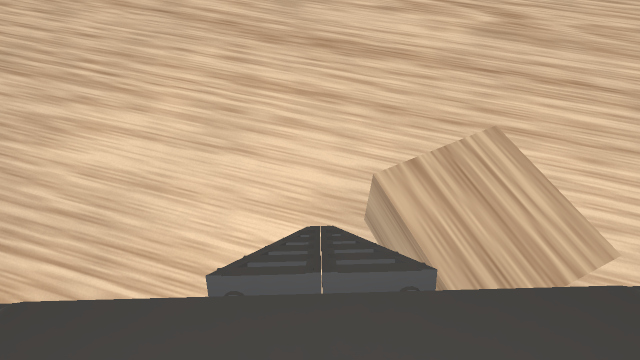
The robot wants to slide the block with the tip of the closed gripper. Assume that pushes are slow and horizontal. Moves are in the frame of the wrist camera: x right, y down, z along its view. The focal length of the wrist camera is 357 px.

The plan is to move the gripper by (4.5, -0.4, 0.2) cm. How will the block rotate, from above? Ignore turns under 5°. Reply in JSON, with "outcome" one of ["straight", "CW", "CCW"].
{"outcome": "straight"}

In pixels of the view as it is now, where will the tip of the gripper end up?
(453, 223)

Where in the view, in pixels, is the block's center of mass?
(469, 234)

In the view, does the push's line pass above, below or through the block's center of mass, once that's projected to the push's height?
Through it

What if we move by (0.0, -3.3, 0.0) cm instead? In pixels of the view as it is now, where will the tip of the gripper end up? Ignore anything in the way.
(320, 138)

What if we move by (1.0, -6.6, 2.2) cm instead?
(345, 60)

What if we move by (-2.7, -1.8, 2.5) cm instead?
(253, 183)

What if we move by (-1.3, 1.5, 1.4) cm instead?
(286, 271)

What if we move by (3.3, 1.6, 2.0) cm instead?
(405, 269)

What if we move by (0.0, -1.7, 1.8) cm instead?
(320, 186)
